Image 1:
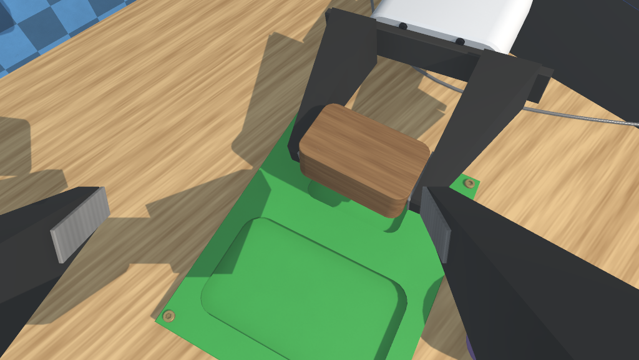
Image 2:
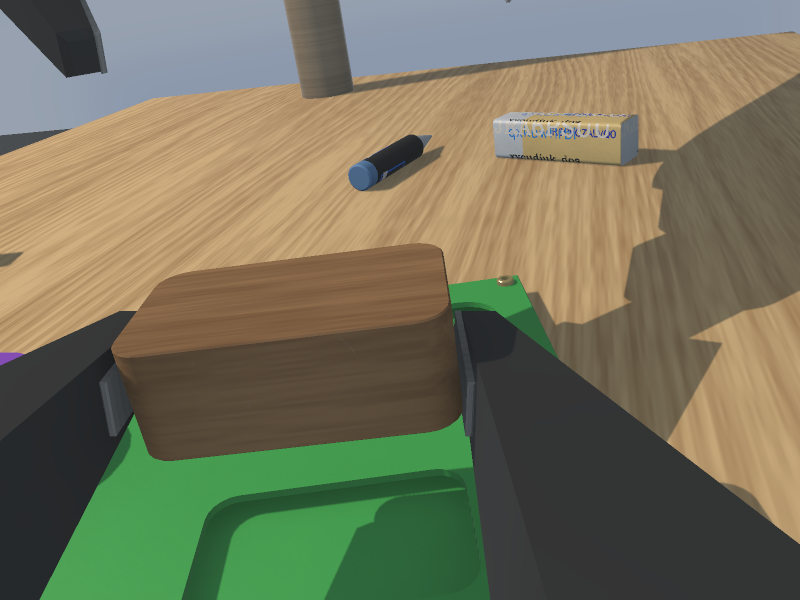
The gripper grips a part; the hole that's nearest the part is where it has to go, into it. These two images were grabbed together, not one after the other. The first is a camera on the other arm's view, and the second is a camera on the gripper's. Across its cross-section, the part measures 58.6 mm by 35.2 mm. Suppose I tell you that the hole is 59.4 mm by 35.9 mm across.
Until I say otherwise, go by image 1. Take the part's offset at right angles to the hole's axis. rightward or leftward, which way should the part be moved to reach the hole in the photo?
rightward
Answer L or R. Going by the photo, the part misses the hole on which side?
L
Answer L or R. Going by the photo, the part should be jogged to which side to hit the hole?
R
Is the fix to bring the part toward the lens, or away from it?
Away from the lens, 6 mm.
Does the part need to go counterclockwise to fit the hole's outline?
Yes
